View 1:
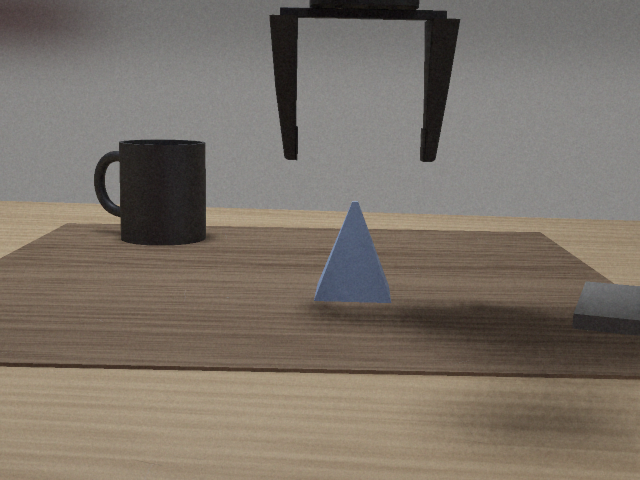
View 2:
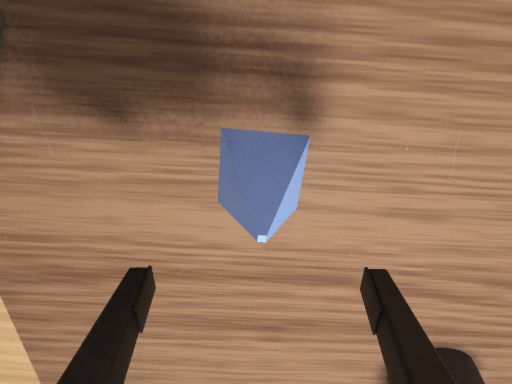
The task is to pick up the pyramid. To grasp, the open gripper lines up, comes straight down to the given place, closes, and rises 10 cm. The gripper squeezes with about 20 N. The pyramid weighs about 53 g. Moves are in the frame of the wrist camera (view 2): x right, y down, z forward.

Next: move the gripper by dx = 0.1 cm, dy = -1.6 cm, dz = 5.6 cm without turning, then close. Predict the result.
It's held firmly, and lifts cleanly.

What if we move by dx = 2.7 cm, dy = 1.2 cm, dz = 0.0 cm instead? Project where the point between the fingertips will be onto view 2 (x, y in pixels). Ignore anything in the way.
[325, 307]

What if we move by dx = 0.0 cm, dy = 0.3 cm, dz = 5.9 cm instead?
[257, 257]
